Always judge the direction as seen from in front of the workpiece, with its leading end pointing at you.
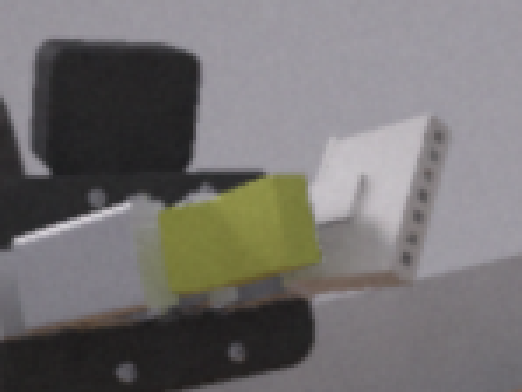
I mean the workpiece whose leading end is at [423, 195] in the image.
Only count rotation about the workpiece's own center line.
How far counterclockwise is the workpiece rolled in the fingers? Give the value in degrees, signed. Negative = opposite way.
-31

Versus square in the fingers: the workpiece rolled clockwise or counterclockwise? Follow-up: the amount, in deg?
clockwise, 31°
